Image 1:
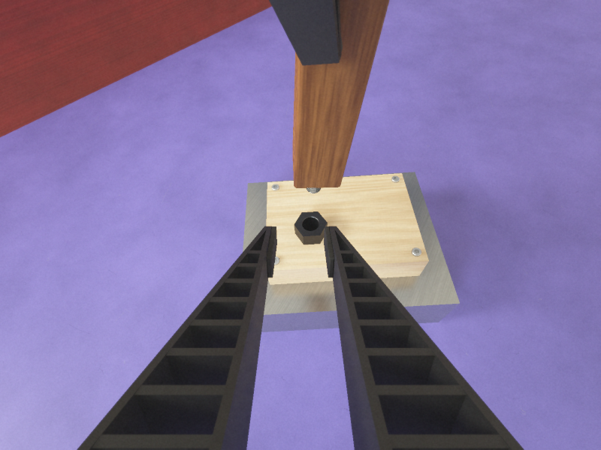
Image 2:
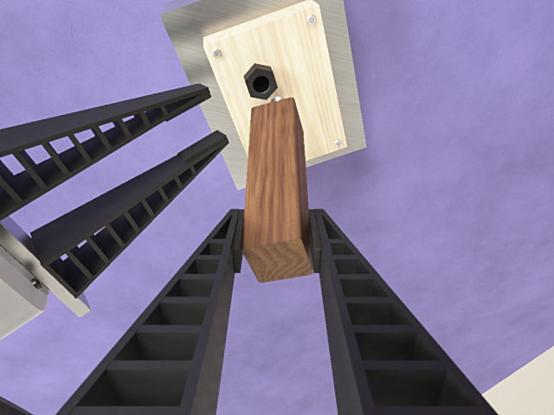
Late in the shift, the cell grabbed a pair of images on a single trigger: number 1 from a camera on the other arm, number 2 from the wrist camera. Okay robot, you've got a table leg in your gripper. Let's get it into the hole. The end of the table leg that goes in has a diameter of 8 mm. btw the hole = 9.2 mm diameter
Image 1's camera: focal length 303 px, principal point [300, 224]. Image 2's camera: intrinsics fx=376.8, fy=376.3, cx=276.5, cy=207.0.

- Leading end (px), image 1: [313, 187]
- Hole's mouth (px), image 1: [310, 223]
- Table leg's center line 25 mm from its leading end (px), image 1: [317, 156]
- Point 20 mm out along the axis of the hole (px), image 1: [309, 201]
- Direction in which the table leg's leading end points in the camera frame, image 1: [-0.03, 0.40, 0.92]
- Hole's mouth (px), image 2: [261, 84]
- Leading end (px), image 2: [277, 103]
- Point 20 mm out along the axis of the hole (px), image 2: [266, 98]
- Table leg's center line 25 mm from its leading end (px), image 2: [278, 130]
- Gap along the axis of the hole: 2.56 cm
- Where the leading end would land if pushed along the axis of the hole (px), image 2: [270, 85]
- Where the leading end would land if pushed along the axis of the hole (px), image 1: [314, 216]
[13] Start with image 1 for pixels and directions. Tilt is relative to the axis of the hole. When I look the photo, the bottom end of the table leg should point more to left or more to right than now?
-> right
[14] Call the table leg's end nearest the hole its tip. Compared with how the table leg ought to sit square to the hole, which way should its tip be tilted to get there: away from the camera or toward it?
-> Toward it
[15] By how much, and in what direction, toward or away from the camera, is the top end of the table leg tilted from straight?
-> 10° toward the camera
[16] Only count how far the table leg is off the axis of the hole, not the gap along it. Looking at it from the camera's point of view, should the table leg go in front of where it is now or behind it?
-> front
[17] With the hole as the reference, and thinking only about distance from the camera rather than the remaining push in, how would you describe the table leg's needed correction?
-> Closer to the camera
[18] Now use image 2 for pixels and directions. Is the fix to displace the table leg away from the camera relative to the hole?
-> No
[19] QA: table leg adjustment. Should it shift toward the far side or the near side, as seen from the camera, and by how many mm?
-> Near side, 2.6 mm
